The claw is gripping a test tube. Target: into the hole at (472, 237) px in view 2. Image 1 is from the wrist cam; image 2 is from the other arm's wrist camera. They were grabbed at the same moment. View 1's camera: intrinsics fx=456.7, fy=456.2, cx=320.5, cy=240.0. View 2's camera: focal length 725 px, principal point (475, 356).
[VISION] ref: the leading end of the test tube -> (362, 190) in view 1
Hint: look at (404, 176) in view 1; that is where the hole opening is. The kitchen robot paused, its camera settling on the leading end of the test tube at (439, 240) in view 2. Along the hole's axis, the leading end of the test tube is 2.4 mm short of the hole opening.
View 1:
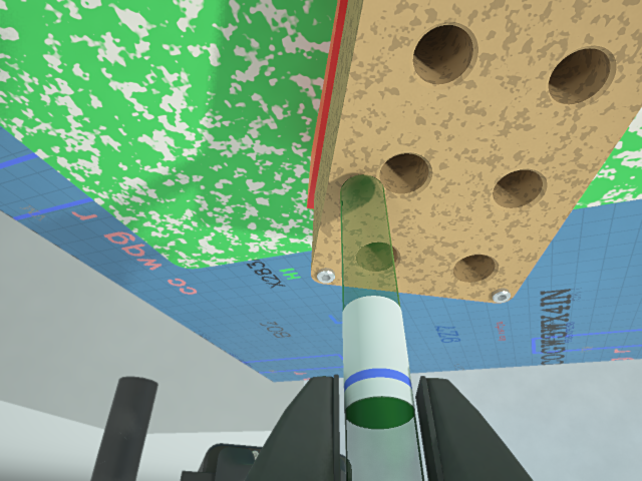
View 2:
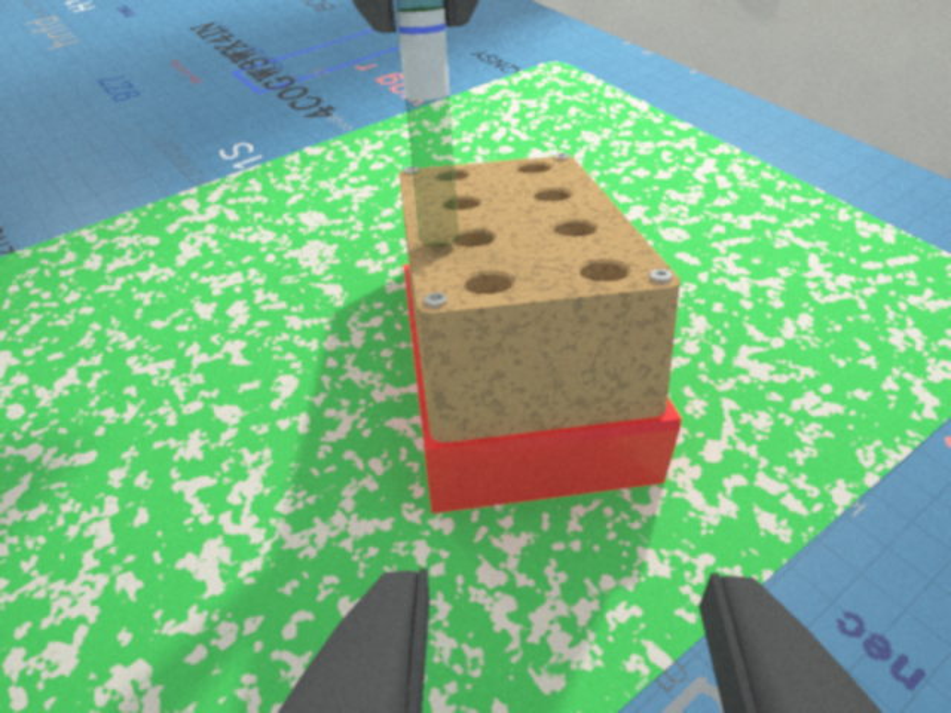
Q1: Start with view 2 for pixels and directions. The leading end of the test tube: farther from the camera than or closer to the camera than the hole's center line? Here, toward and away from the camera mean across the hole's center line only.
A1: closer
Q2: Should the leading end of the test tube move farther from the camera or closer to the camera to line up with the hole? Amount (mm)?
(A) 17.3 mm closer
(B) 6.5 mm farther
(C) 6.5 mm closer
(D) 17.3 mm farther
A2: B
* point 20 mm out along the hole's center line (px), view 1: (413, 220)
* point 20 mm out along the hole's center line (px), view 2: (469, 179)
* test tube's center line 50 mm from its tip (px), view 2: (426, 80)
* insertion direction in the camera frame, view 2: [0.05, 0.85, 0.52]
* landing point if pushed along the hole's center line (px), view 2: (439, 247)
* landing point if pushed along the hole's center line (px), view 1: (361, 186)
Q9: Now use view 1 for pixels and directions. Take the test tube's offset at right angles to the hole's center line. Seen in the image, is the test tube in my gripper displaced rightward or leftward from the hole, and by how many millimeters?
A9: Leftward, 12.8 mm
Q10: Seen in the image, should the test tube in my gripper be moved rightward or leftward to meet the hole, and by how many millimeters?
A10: Rightward, 12.8 mm
